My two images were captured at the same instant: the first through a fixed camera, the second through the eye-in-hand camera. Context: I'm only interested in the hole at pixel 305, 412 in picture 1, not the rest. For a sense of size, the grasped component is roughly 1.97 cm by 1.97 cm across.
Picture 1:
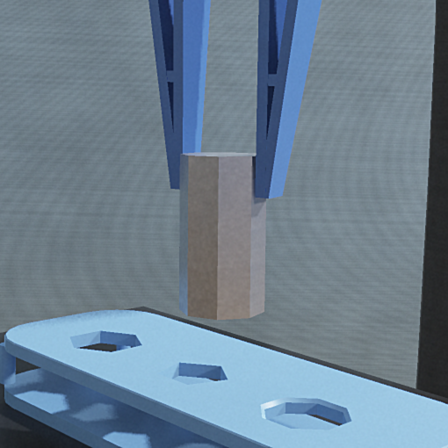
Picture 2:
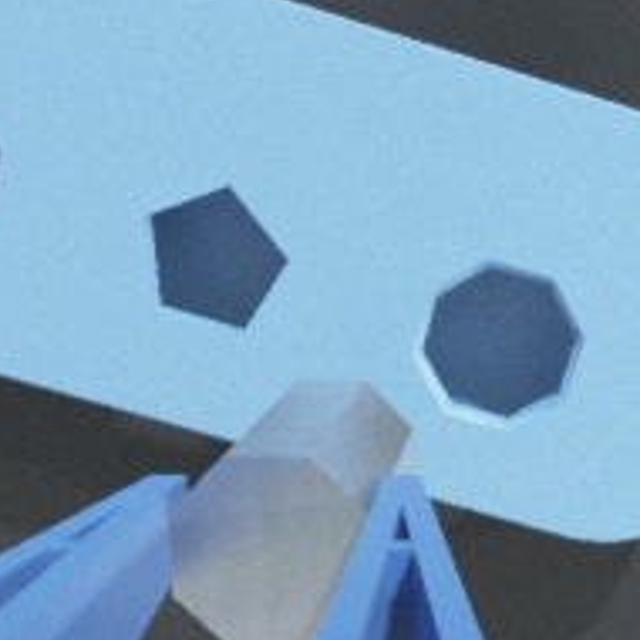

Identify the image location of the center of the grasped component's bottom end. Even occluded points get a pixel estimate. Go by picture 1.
(221, 310)
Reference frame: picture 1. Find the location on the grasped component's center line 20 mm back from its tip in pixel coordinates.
(222, 230)
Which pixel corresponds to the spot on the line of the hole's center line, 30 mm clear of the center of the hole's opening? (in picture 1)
(311, 295)
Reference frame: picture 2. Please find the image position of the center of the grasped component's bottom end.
(334, 459)
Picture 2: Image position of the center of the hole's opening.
(498, 347)
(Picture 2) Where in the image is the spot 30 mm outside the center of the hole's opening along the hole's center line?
(497, 391)
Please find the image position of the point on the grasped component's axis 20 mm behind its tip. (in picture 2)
(305, 503)
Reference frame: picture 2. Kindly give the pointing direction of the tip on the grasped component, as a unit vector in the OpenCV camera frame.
[0.04, -0.30, 0.95]
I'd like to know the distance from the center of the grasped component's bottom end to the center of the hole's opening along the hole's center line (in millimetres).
25.2 mm
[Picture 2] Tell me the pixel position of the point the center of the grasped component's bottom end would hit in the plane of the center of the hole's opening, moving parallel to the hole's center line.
(355, 414)
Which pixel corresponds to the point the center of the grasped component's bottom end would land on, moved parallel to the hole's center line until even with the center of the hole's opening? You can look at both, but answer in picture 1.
(217, 407)
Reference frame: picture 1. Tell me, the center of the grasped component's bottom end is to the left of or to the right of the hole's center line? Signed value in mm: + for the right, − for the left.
-22.0
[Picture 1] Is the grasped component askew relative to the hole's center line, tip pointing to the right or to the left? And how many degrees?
right, 2 degrees
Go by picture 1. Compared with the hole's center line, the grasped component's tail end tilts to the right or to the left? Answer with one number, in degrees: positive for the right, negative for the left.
-2
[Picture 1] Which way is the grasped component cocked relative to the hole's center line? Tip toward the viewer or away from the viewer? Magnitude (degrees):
toward, 1 degree
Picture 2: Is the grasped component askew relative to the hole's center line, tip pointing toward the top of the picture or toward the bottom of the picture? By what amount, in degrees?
0 degrees
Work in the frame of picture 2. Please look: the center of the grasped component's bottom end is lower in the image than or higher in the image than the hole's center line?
lower
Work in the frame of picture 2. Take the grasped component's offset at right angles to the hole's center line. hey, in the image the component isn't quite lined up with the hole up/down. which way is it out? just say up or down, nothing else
down
